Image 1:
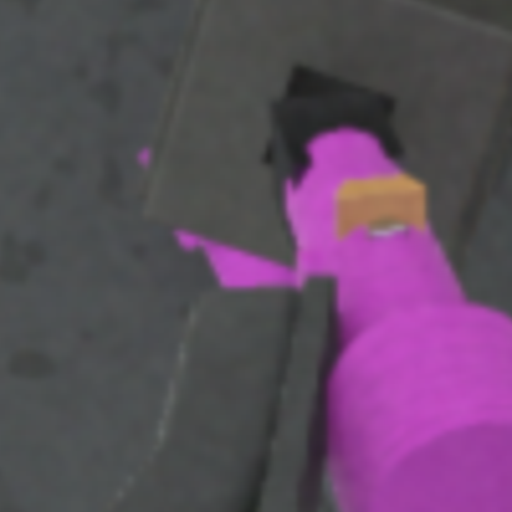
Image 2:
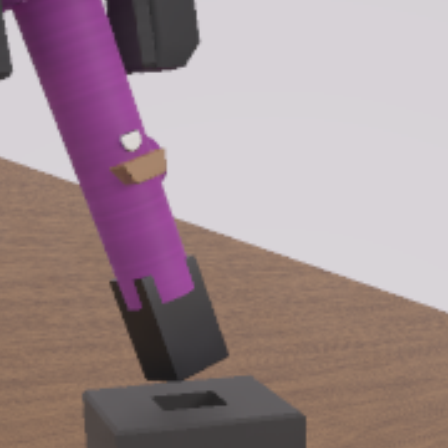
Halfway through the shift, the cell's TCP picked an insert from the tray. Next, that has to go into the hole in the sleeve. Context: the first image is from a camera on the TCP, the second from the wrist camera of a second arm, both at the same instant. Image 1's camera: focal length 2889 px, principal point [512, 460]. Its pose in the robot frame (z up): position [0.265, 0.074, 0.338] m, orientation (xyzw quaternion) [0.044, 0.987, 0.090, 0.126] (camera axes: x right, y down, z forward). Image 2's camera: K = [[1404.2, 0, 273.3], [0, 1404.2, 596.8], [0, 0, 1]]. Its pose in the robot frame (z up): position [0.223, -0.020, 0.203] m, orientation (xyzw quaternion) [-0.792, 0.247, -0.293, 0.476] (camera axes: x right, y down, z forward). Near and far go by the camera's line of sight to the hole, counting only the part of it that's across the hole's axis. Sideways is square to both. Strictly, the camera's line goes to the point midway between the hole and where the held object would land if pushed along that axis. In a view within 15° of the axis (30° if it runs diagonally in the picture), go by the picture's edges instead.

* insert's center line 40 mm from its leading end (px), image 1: [448, 449]
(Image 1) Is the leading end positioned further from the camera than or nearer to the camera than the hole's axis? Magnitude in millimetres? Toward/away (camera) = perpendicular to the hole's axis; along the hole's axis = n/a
nearer, 0.1 mm
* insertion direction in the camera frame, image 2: [0.03, 0.93, 0.37]
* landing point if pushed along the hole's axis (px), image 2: [189, 400]
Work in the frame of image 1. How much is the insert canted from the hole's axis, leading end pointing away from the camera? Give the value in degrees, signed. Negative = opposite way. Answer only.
-1
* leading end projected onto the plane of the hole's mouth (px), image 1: [329, 129]
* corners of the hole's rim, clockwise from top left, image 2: [150, 396], [212, 390], [229, 404], [164, 411]
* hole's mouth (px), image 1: [329, 130]
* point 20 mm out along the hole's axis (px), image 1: [291, 221]
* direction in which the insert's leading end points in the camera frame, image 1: [-0.21, -0.47, 0.86]
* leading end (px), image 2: [187, 369]
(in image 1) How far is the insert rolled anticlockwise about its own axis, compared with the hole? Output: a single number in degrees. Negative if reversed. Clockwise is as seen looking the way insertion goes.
20
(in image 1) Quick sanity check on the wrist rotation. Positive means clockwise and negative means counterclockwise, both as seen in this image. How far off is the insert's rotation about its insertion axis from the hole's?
-20°
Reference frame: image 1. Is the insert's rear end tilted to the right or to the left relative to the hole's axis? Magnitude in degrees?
right, 17°
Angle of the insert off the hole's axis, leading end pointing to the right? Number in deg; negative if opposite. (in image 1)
-17
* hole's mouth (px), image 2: [189, 400]
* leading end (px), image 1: [324, 143]
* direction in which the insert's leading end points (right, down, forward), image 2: [0.31, 0.87, 0.38]
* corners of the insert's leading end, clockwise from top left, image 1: [268, 98], [374, 88], [378, 187], [274, 197]
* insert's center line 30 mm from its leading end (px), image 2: [81, 73]
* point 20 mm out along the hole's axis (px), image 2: [179, 200]
